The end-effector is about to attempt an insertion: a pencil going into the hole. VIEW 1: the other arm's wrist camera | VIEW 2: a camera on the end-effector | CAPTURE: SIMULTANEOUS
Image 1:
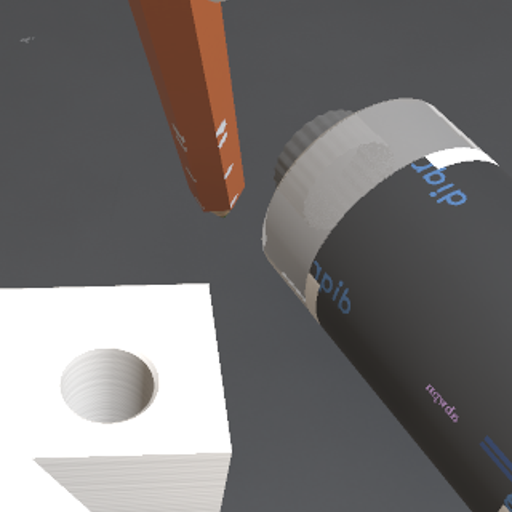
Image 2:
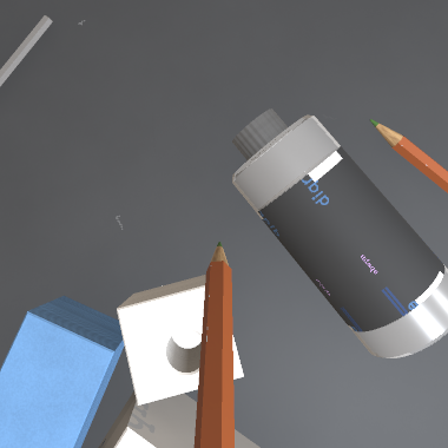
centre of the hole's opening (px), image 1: (106, 381)
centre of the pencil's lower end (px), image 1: (223, 215)
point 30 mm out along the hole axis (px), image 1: (108, 237)
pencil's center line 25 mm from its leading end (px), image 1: (213, 170)
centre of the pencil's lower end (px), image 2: (219, 242)
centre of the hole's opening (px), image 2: (186, 351)
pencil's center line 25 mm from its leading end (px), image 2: (218, 287)
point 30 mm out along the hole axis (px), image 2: (184, 378)
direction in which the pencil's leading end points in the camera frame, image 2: [0.08, -0.40, 0.91]
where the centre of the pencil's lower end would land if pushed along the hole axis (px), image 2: (219, 242)
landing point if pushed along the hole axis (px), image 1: (222, 223)

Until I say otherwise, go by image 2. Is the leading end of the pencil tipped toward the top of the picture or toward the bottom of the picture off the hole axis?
up

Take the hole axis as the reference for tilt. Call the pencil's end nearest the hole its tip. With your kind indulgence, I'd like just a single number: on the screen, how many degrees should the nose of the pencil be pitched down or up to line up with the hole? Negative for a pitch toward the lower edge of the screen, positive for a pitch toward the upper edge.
-33.5°

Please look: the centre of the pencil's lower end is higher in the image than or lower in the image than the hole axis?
higher

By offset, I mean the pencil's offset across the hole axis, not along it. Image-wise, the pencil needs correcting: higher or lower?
Lower

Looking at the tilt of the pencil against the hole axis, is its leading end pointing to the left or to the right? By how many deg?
4.0° right
